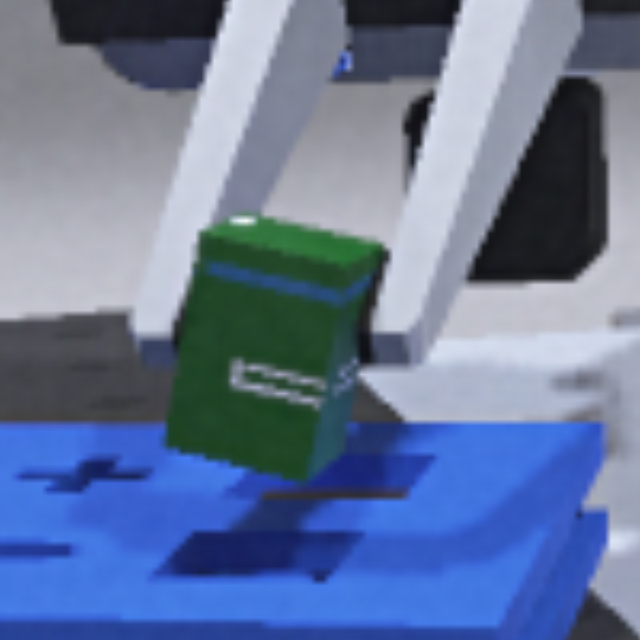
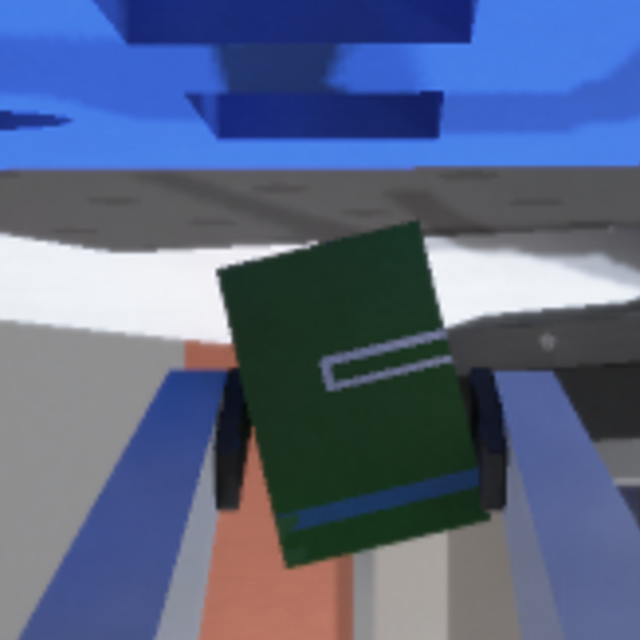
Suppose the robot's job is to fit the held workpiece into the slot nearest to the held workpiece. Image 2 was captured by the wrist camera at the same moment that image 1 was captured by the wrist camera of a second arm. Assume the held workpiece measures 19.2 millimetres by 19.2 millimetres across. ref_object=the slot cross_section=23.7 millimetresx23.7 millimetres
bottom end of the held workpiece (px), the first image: (254, 450)
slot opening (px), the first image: (258, 554)
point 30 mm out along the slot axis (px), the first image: (245, 327)
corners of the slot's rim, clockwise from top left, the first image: (145, 577), (196, 529), (367, 531), (327, 581)
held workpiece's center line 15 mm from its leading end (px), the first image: (275, 338)
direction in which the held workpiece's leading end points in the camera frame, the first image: [-0.16, 0.93, 0.33]
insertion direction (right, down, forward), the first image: [0.07, 0.96, 0.27]
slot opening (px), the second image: (321, 118)
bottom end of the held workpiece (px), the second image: (320, 256)
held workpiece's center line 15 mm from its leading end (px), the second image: (355, 405)
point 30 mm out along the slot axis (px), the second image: (320, 422)
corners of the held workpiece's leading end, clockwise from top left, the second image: (214, 268), (418, 219), (411, 245), (233, 288)
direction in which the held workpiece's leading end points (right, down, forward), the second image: [-0.23, -0.97, 0.03]
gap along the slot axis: 13.7 mm
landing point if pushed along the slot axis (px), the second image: (320, 116)
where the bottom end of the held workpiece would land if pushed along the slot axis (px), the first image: (260, 552)
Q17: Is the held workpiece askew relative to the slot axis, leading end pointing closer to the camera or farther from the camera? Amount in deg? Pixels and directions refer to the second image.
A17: 1° farther
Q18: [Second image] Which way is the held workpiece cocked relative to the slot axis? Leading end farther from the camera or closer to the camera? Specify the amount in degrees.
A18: 1° farther
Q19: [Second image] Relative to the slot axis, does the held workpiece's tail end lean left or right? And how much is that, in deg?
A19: 14° right
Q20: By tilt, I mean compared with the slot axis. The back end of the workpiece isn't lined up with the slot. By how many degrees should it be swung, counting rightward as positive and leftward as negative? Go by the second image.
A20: -14°
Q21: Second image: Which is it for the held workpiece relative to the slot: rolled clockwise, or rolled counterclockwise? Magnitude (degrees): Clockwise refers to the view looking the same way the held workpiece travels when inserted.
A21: 2° clockwise
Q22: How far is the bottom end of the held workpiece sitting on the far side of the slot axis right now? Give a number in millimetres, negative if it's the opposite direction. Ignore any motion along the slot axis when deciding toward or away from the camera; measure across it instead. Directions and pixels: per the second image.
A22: -1.0
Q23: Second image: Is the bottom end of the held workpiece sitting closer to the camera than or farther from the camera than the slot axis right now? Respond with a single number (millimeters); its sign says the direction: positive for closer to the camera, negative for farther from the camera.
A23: +1.0
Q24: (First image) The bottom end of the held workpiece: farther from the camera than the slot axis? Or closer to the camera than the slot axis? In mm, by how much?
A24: 1.0 mm farther
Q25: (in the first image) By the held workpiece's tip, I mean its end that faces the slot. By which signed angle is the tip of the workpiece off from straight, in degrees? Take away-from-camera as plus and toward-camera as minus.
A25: +3°
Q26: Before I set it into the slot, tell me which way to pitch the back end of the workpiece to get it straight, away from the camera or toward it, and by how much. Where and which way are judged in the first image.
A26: Away from the camera by 3°
